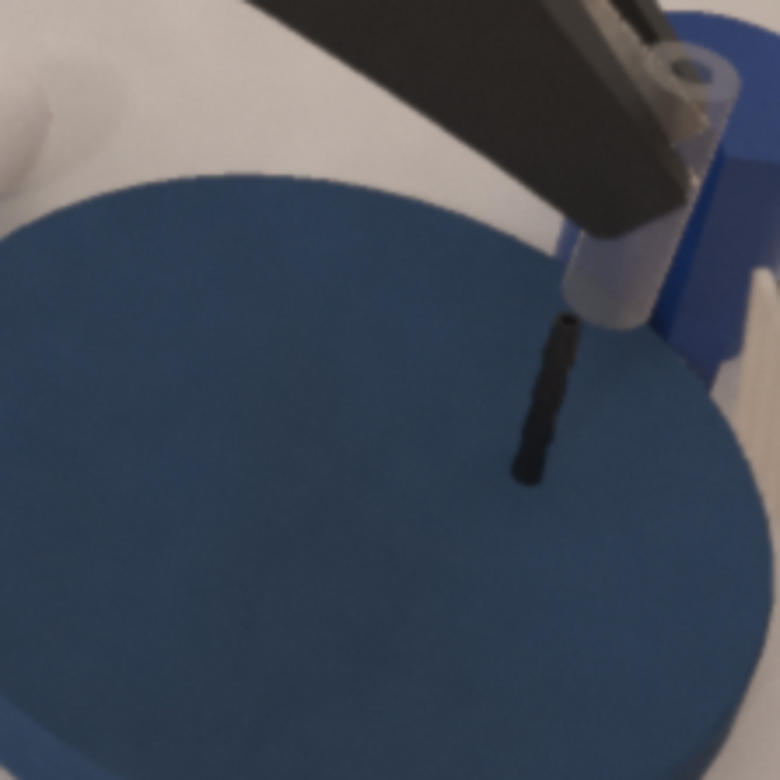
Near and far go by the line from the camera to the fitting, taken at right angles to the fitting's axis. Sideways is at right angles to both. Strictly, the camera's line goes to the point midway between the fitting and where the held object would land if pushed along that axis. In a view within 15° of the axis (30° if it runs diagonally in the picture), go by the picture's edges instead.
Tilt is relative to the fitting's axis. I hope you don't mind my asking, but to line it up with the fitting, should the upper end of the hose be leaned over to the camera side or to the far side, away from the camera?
Far side

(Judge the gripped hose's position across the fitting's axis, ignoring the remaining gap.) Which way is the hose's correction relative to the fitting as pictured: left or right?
Left

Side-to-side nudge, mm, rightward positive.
-3 mm

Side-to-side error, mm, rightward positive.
3 mm

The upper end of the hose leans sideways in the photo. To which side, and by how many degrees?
Right, 3°
